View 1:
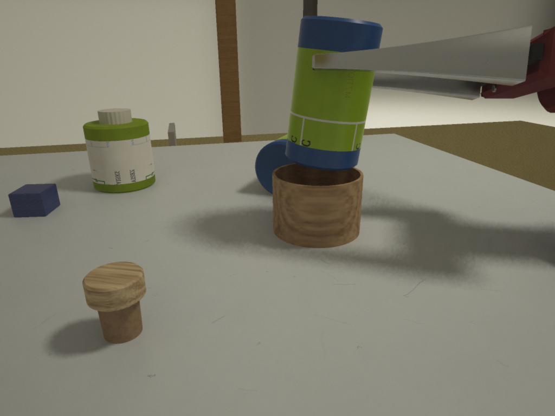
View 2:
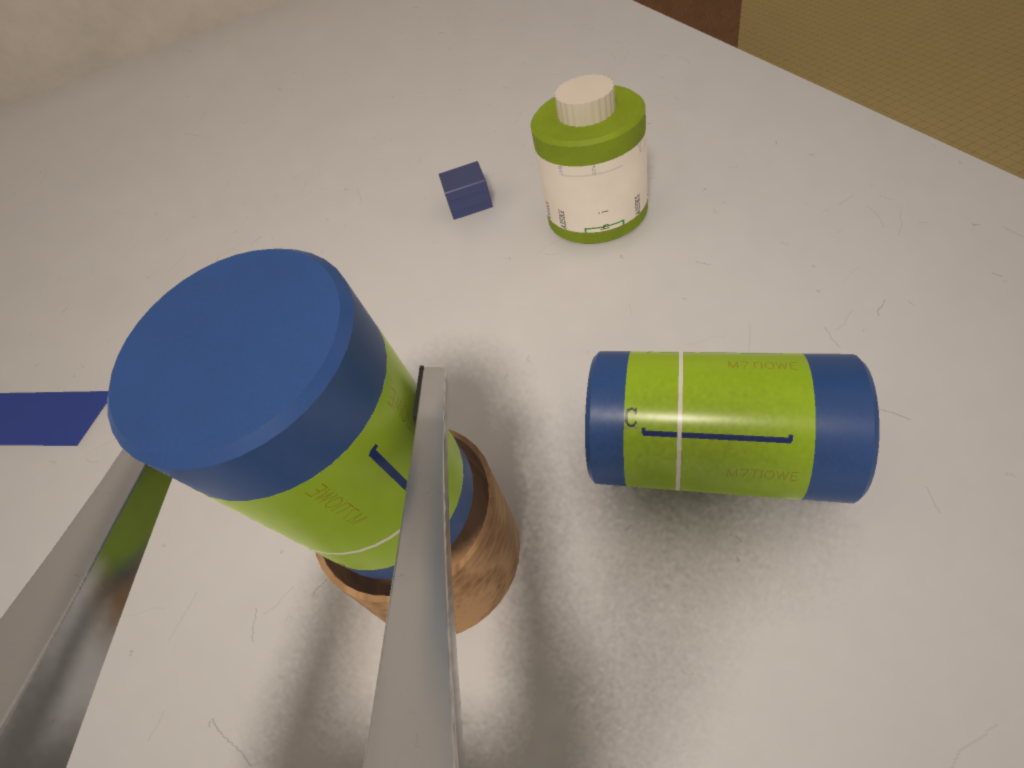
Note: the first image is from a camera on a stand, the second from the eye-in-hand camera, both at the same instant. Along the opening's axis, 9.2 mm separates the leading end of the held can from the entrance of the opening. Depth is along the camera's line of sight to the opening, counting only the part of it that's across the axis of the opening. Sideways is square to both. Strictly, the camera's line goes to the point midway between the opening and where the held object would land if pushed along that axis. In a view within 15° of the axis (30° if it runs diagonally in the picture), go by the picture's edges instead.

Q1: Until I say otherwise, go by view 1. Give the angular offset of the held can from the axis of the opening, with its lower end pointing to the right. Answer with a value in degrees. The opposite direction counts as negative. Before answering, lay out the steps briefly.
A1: Lower end at (320, 160)
50 mm back along its center line: (331, 90)
If it were straight, that would be at (322, 90)
The difference has a component of 8.5 px to the right
At about 1.45 px/mm, that's 8.5 / 1.45 = 5.9 mm
Its rear end leans asin(5.9 / 50) = 7° that way, so its lower end points to the left
=> -7
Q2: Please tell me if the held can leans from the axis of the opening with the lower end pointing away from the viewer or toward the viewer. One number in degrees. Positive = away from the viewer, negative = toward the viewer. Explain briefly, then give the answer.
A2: If it were straight, the held can would be seen about 76° from end-on
It's seen about 75° from end-on
Its rear end leans 76 - 75 = 1° toward the viewer, so its lower end points away from the viewer
=> 1
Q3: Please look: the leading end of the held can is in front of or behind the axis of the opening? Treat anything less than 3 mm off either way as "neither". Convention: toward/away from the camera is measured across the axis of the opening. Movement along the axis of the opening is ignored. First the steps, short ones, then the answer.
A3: View 1: lower end at (320, 160), opening at (317, 173)
View 2: lower end at (398, 498), opening at (402, 504)
Let g be the gap along the axis, d the offset away from view 1's camera, and s the offset to the right in view 1
s ≈ 2.4 mm
In view 1 it looks 9.4 mm out along the axis: 0.96 g + 0.27 d = 9.4
In view 2 it looks 0.3 mm across the axis (right is positive): 0.81 d - 0.59 s = 0.3
Solving: g = 9.2 mm, d = 2.1 mm
=> neither
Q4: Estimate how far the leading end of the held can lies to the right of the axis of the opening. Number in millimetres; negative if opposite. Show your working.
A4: Lower end at (320, 160), opening at (317, 173)
Gap along the axis ≈ 9.2 mm
Pushed straight in, it lands at (320, 172)
Its miss has a component of 3.2 px to the right
Scale that way ≈ 1.34 px/mm
Offset = 3.2 / 1.34 = 2.4 mm
=> 2.4
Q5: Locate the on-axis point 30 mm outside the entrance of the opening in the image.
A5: (318, 132)
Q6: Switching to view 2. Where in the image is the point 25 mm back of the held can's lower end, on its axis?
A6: (368, 470)
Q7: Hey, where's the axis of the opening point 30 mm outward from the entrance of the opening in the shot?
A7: (369, 463)
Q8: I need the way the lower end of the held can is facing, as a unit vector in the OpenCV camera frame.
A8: [0.20, 0.52, 0.83]
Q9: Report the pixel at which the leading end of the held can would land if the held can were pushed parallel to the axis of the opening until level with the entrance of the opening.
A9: (408, 510)
